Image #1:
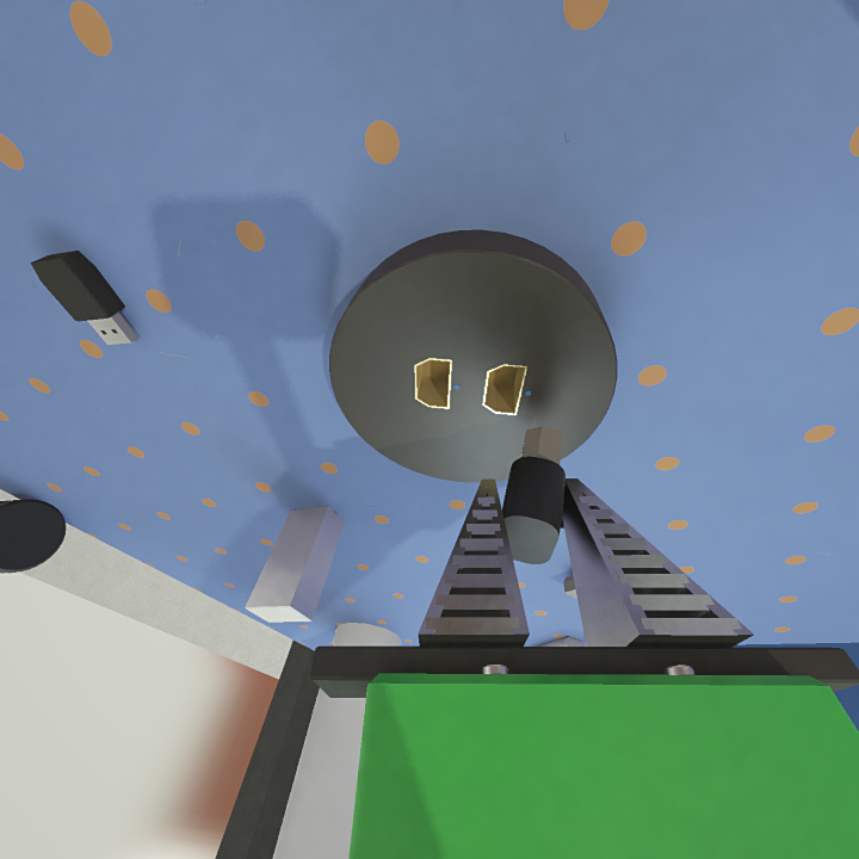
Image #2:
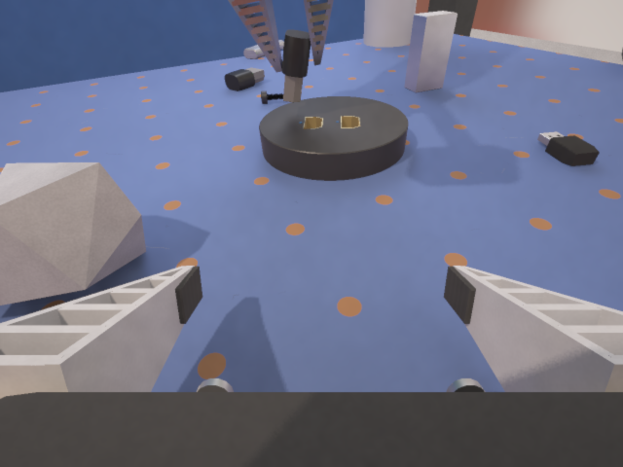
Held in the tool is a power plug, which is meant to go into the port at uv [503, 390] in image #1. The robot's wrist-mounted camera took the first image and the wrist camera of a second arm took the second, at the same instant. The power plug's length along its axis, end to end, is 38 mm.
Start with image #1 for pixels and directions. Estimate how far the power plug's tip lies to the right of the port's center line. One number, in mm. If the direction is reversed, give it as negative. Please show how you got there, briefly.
Leading end at (539, 447), port at (503, 390)
Gap along the axis ≈ 12.6 mm
Pushed straight in, it lands at (537, 422)
Its miss has a component of 31.6 px right
Scale that way ≈ 2.87 px/mm
Offset = 31.6 / 2.87 = 11.0 mm
Final answer: +11.0
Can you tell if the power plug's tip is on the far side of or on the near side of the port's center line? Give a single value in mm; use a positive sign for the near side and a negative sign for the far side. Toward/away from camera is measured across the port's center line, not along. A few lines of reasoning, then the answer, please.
Image #1: leading end at (539, 447), port at (503, 390)
Image #2: leading end at (292, 97), port at (313, 122)
Let g be the gap along the axis, d the offset away from image #1's camera, and s the offset to the right in image #1
s ≈ 11.0 mm
In image #1 it looks 20.0 mm out along the axis: 0.61 g + 0.79 d - 0.05 s = 20.0
In image #2 it looks 17.0 mm out along the axis: 0.93 g + 0.36 d - 0.05 s = 17.0
Solving: g = 12.6 mm, d = 16.3 mm
Final answer: -16.3
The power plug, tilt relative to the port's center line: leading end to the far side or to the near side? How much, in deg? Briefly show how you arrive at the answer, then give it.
Leading end at (539, 447)
30 mm back along its center line: (529, 519)
If it were straight, that would be at (548, 522)
The difference has a component of 2.5 px to the near side
At about 1.92 px/mm, that's 2.5 / 1.92 = 1.3 mm
Its back end leans asin(1.3 / 30) = 2° that way, so its leading end points to the far side
Final answer: 2° to the far side
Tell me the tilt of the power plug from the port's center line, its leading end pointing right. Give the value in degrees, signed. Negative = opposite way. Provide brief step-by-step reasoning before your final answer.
Leading end at (539, 447)
30 mm back along its center line: (529, 519)
If it were straight, that would be at (548, 522)
The difference has a component of 18.9 px left
At about 3.6 px/mm, that's 18.9 / 3.6 = 5.2 mm
Its back end leans asin(5.2 / 30) = 10° that way, so its leading end points right
Final answer: +10
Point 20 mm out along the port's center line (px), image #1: (503, 430)
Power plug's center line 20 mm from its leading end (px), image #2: (295, 65)
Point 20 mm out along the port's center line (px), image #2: (311, 91)
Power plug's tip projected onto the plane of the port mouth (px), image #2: (294, 115)
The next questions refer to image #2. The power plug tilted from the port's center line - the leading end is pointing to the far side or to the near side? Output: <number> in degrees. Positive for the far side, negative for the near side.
+1
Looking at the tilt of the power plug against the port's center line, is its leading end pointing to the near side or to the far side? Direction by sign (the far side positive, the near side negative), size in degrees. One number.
+1
